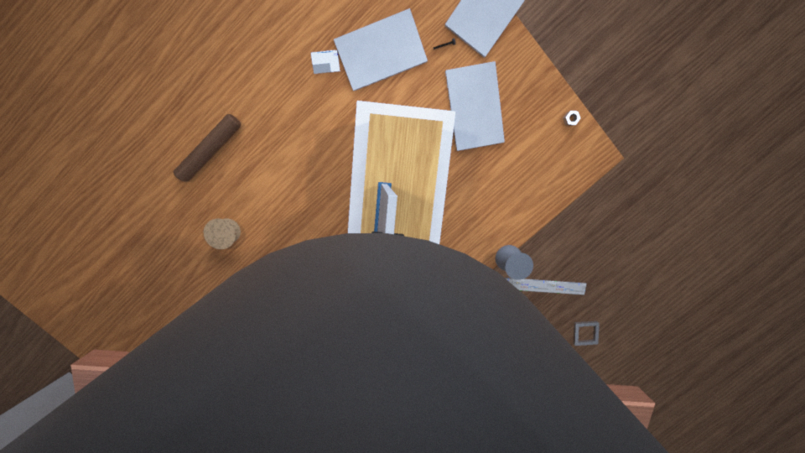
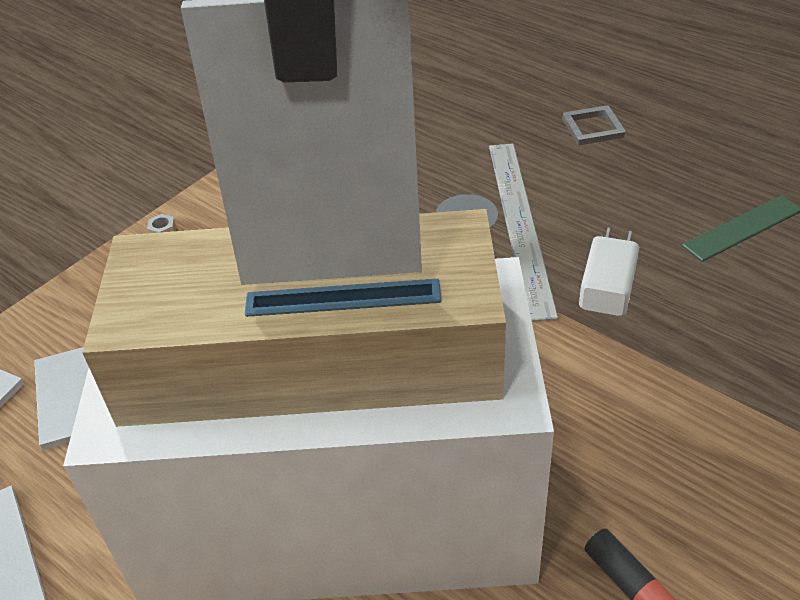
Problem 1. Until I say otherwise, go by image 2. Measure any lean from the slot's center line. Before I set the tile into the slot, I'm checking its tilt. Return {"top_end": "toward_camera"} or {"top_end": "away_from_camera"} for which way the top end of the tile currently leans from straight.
{"top_end": "away_from_camera"}
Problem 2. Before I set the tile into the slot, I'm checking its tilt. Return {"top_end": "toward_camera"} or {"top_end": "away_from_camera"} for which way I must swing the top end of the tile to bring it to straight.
{"top_end": "toward_camera"}
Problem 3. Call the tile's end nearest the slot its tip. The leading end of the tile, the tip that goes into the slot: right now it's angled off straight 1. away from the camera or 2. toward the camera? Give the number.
2
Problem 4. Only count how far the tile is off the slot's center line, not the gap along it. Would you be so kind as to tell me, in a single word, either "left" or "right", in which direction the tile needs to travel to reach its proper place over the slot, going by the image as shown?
right
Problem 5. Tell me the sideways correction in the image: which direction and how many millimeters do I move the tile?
Right, 3 mm
